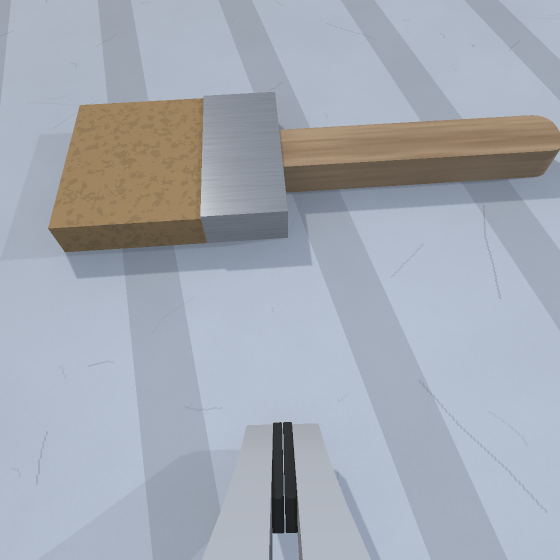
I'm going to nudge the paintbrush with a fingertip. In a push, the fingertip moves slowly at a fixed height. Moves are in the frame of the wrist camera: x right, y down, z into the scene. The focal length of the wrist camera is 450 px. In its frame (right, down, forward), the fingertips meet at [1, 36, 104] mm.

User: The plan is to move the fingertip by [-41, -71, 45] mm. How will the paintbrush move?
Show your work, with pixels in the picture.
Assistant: The push goes from [282, 436] to [157, 176].
In the picture, it goes mostly up.
The center of mass is at [261, 161].
The push's line passes left of the center of mass.
Pushing up, left of the center of mass, turns it clockwise.
Answer: It slides, and turns clockwise by about 15° (seen from above).

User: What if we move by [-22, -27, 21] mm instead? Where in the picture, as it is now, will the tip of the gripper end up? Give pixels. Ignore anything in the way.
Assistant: [202, 312]

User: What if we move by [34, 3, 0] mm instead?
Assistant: [427, 447]
